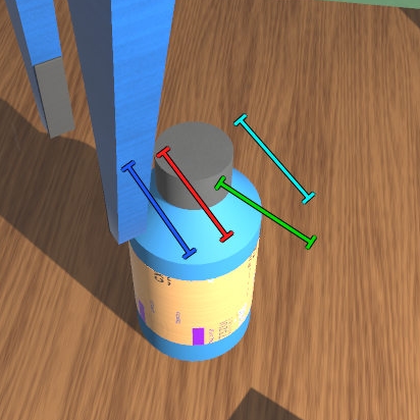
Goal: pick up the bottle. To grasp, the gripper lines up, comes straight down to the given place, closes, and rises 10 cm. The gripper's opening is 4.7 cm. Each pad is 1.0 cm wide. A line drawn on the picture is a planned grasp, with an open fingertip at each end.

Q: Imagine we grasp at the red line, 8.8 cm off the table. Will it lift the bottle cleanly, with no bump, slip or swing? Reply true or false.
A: true
